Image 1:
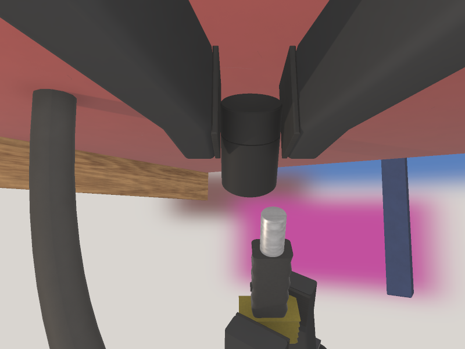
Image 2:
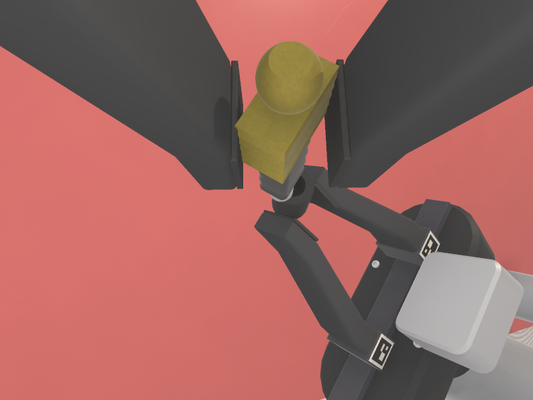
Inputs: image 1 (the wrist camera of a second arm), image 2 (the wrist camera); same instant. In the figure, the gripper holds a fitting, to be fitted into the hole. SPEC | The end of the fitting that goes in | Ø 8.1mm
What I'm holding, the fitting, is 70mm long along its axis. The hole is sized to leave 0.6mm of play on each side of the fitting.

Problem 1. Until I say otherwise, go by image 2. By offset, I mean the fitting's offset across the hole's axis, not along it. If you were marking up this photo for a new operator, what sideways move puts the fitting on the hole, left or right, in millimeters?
Right, 4.1 mm

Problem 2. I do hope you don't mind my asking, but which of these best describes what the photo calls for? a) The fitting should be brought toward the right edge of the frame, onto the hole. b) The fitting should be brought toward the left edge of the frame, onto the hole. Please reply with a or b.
a

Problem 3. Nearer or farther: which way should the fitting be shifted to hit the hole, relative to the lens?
Farther

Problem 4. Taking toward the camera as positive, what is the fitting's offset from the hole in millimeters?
7.2 mm

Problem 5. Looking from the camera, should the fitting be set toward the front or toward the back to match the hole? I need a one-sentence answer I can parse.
It should be set toward the back.
